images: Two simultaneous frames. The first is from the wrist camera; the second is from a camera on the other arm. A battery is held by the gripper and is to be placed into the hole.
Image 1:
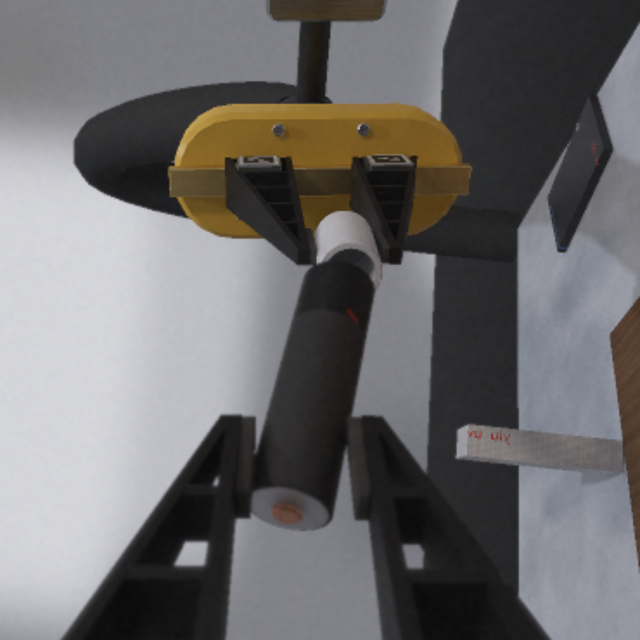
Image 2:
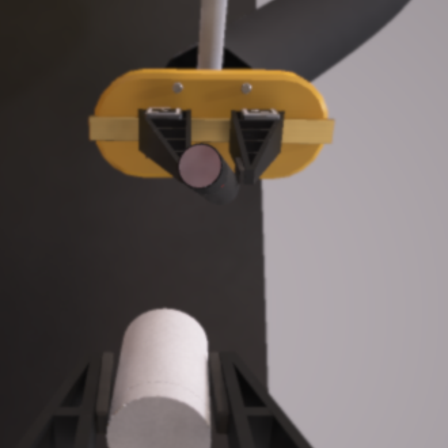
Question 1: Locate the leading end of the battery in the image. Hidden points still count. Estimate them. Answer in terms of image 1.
(338, 286)

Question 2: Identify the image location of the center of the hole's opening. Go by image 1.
(349, 273)

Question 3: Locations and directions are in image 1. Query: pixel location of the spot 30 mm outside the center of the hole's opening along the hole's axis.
(357, 314)

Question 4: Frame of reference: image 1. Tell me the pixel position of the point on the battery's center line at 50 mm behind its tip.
(287, 509)

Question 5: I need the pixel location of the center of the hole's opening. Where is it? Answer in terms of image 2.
(165, 345)

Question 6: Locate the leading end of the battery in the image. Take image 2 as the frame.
(199, 166)

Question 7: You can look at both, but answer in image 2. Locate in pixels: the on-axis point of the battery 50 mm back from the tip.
(220, 186)

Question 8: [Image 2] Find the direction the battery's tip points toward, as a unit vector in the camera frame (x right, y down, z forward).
[-0.25, 0.08, -0.97]

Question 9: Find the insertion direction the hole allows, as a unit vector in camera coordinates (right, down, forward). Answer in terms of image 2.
[-0.06, 0.48, -0.87]

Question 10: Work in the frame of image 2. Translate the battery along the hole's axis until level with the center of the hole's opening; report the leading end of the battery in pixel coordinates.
(204, 254)

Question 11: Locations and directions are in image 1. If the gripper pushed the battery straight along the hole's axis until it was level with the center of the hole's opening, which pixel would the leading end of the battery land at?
(325, 196)

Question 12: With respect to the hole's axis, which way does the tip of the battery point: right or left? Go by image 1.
Right

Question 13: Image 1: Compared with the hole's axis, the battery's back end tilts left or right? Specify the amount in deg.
Left, 16°

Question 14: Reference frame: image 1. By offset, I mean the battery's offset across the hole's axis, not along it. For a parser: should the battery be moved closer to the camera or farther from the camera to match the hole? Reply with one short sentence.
It should be moved farther from the camera.

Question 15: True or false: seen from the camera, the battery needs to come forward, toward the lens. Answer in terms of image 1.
False

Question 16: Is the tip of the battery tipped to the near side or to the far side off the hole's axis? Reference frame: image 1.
Near side

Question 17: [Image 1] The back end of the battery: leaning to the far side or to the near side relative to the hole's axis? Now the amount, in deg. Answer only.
Far side, 21°

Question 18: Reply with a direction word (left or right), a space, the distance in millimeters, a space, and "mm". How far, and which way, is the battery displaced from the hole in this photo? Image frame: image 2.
right 8 mm

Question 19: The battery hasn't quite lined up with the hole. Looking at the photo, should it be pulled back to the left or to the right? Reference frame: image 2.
It should be pulled back to the left.
